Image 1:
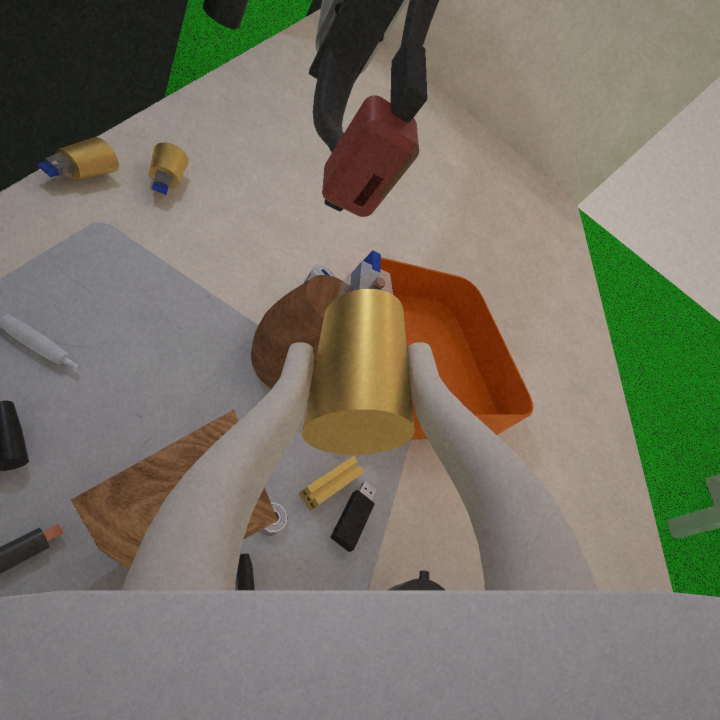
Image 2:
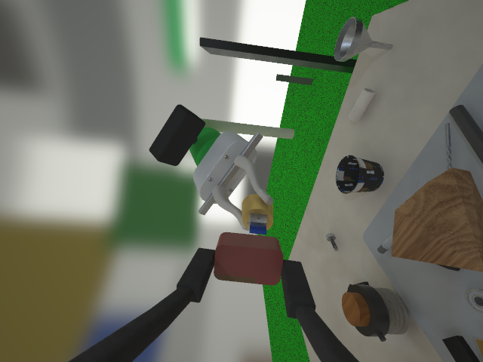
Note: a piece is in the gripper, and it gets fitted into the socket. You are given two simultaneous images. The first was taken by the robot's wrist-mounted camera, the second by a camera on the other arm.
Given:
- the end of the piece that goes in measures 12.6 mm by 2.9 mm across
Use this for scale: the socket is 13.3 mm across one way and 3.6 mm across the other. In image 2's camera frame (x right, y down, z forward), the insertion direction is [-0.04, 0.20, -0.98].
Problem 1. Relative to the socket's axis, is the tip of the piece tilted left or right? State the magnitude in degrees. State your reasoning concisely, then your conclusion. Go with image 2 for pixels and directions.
Tip at (258, 232)
50 mm back along its center line: (257, 208)
If it were straight, that would be at (255, 208)
The difference has a component of 1.8 px right
At about 1.01 px/mm, that's 1.8 / 1.01 = 1.8 mm
Its back end leans asin(1.8 / 50) = 2° that way, so its tip points left
=> left, 2 degrees

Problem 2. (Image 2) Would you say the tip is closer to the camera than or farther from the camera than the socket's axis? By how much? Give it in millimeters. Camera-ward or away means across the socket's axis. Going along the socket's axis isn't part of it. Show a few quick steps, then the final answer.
Image 2: tip at (258, 232), socket at (255, 253)
Image 1: tip at (365, 263), socket at (368, 191)
Let g be the gap along the axis, d the offset away from image 2's camera, and s the offset to the right in image 2
s ≈ 2.8 mm
In image 2 it looks 14.3 mm out along the axis: 0.53 g - 0.85 d + 0.02 s = 14.3
In image 1 it looks 20.7 mm out along the axis: 0.62 g + 0.53 d + 0.58 s = 20.7
Solving: g = 29.4 mm, d = 1.6 mm
=> farther, 1.6 mm

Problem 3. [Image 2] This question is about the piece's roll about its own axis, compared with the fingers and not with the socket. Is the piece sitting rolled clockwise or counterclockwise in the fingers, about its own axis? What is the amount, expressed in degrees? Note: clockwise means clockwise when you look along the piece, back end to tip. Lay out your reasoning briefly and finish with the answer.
Across its tip, its midline runs from (249, 231) to (266, 233)
Square in the fingers, that would run from (251, 227) to (264, 236)
So it's rolled about 32° clockwise
=> clockwise, 32 degrees

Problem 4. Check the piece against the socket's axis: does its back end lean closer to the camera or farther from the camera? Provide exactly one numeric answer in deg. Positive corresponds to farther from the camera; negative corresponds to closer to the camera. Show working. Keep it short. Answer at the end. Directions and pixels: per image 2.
Tip at (258, 232)
50 mm back along its center line: (257, 208)
If it were straight, that would be at (255, 208)
The difference has a component of 0.5 px closer to the camera
At about 0.96 px/mm, that's 0.5 / 0.96 = 0.5 mm
Its back end leans asin(0.5 / 50) = 1° that way, so its tip points farther from the camera
=> -1

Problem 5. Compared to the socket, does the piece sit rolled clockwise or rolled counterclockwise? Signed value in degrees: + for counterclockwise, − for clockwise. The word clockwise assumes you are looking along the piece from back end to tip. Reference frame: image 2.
0

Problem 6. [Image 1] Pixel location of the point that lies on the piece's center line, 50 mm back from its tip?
(358, 411)

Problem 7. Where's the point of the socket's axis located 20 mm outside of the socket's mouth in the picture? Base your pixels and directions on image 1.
(367, 233)

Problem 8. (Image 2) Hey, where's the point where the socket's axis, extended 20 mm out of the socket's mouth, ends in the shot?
(254, 236)

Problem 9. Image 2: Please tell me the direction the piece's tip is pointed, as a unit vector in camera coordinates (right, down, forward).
[-0.07, 0.22, -0.97]

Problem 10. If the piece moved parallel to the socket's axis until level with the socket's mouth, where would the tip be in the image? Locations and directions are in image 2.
(260, 255)

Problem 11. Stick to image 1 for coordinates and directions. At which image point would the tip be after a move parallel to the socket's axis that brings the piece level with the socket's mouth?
(366, 199)

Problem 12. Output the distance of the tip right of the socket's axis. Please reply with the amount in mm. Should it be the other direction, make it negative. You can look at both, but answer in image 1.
-0.6
